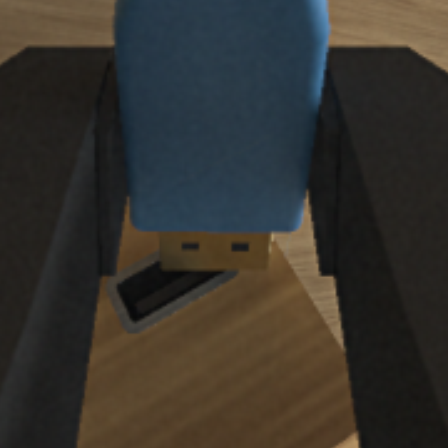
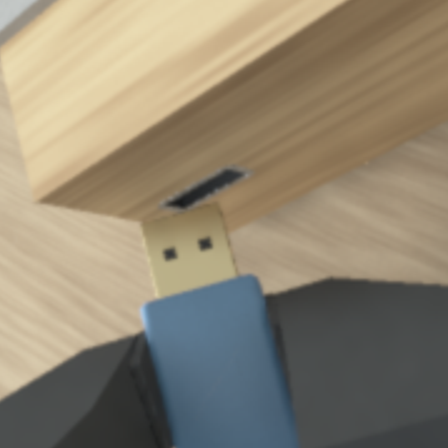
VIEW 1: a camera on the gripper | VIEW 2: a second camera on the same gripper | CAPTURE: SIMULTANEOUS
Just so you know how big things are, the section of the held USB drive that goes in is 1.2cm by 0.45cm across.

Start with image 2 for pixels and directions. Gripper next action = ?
Swing the held USB drive's tail end 2° nearer to the camera, pivoting on its leading end. Twist it 30° anticlockwise, as seen from its tail end. Shift the held USB drive 4.5 mm to the right and 2.2 mm nearer to the camera. Then guide it straight in.
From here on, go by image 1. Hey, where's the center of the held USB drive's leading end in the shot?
(214, 251)
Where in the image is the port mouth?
(173, 276)
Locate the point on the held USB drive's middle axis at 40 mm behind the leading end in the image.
(220, 26)
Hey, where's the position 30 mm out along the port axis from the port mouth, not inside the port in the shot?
(162, 138)
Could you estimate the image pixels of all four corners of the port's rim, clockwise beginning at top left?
(114, 285), (210, 231), (231, 267), (133, 324)
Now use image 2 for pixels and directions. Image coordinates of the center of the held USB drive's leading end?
(180, 216)
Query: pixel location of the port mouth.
(205, 189)
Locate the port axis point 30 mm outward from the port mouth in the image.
(259, 385)
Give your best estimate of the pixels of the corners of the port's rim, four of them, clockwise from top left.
(163, 205), (228, 168), (247, 173), (183, 209)
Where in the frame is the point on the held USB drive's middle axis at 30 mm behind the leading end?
(231, 412)
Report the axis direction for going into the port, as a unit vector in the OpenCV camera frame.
[-0.25, -0.95, 0.19]
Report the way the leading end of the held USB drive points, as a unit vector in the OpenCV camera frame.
[-0.24, -0.96, 0.15]
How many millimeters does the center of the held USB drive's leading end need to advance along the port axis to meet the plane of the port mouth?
2.2 mm
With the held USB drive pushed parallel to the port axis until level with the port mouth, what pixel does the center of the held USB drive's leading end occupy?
(177, 203)
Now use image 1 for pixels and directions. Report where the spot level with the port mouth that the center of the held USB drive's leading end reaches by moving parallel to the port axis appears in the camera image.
(214, 259)
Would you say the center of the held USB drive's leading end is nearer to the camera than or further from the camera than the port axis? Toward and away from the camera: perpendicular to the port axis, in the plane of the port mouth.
further
